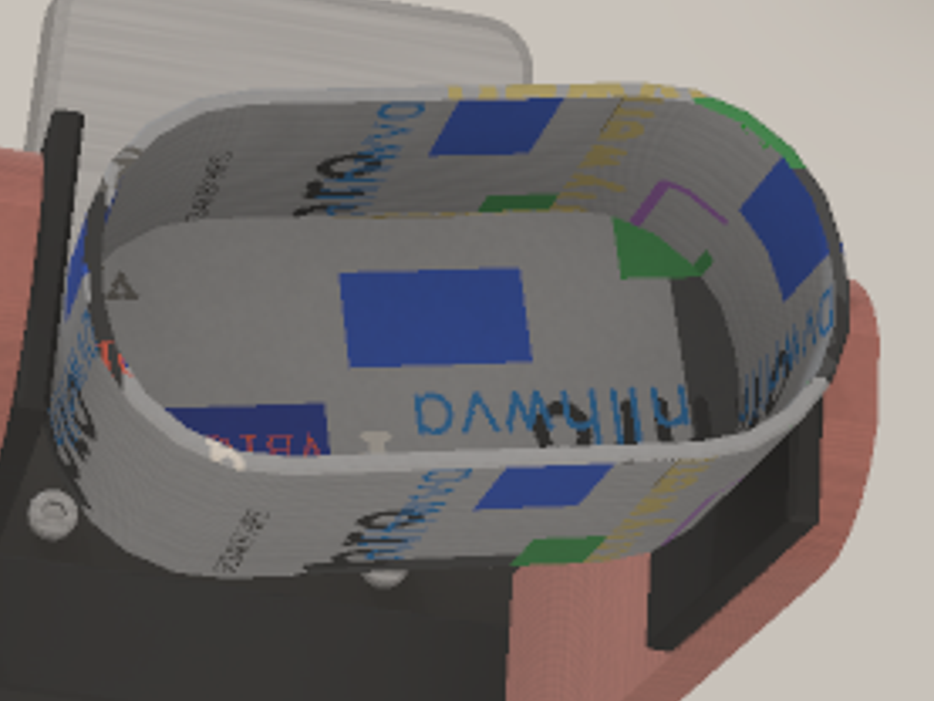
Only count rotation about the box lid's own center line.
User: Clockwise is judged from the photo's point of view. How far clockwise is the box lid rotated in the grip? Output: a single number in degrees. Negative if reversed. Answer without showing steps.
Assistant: -11.0
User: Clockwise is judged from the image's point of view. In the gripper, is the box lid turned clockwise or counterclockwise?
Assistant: Counterclockwise
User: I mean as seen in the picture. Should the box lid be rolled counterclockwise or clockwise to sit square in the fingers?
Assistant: Clockwise
